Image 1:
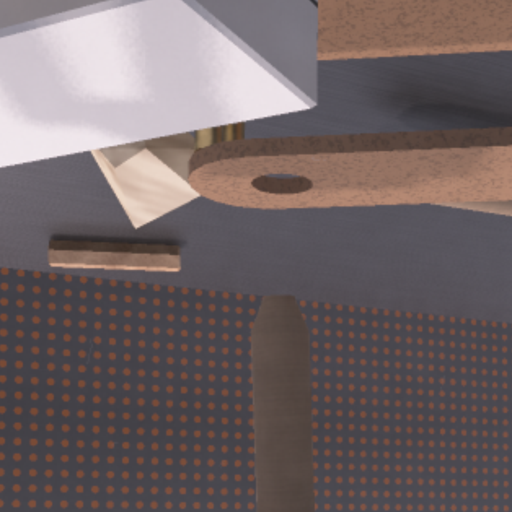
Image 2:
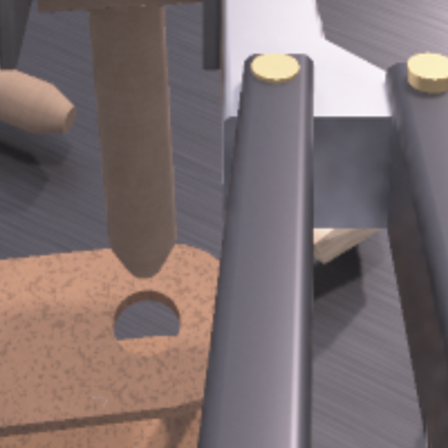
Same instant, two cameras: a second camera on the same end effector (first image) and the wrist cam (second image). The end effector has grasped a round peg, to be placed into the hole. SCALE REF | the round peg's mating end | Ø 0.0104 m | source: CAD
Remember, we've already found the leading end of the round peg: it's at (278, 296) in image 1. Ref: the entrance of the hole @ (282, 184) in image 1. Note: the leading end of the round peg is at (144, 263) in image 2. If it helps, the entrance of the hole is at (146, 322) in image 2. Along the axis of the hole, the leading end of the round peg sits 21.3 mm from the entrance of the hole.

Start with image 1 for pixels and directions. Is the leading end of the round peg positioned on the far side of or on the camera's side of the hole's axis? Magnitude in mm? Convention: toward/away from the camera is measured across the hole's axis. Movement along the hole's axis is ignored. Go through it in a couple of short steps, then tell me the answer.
Image 1: tip at (278, 296), hole at (282, 184)
Image 2: tip at (144, 263), hole at (146, 322)
Let g be the gap along the axis, d the offset away from image 1's camera, and s the offset to the right in image 1
s ≈ -0.5 mm
In image 1 it looks 19.3 mm out along the axis: 0.95 g + 0.33 d = 19.3
In image 2 it looks 8.2 mm out along the axis: 0.49 g + 0.86 d + 0.13 s = 8.2
Solving: g = 21.2 mm, d = -2.4 mm
Answer: Camera's side, 2.4 mm

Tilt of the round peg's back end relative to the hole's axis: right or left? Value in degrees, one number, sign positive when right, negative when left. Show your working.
Tip at (278, 296)
30 mm back along its center line: (284, 465)
If it were straight, that would be at (278, 465)
The difference has a component of 6.3 px right
At about 5.66 px/mm, that's 6.3 / 5.66 = 1.1 mm
Its back end leans asin(1.1 / 30) = 2° that way, so its tip points left
Answer: 2

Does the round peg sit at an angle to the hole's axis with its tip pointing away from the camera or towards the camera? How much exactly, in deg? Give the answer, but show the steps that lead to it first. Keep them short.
If it were straight, the round peg would be seen about 77° from end-on
It's seen about 83° from end-on
Its back end leans 83 - 77 = 6° away from the camera, so its tip points towards the camera
Answer: Towards, 6 degrees
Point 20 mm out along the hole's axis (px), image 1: (281, 292)
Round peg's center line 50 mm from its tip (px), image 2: (126, 17)
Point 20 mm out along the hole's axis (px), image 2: (143, 252)
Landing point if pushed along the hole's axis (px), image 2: (147, 338)
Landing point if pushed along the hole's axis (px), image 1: (279, 179)
